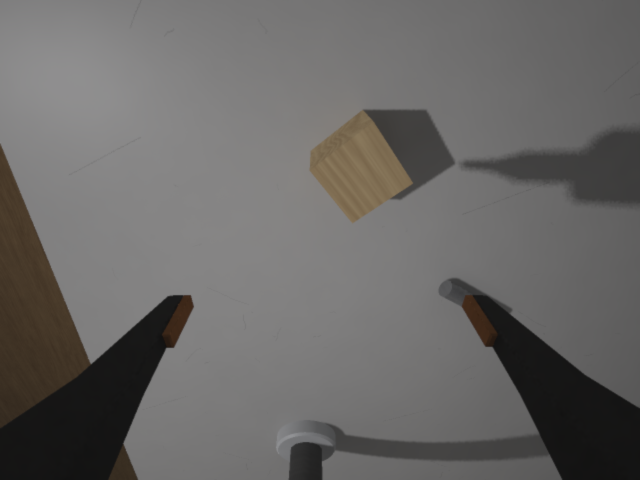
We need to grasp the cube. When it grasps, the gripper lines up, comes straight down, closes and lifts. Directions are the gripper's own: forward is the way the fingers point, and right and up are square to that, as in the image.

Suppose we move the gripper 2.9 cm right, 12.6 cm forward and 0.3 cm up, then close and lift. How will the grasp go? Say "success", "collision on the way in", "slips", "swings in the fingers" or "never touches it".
success

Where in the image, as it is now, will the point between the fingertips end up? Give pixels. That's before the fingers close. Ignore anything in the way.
(363, 172)

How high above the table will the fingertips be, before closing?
4.7 cm

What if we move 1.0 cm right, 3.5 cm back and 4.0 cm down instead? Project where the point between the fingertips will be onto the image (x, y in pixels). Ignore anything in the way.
(363, 473)

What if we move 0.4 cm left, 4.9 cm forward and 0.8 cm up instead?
(317, 215)

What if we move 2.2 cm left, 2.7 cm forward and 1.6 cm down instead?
(276, 286)

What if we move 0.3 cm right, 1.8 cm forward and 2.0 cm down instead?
(333, 306)

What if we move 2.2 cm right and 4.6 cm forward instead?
(371, 234)

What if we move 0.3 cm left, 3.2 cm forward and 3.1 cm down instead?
(317, 302)

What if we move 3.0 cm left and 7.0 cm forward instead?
(267, 212)

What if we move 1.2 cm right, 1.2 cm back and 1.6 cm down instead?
(365, 359)
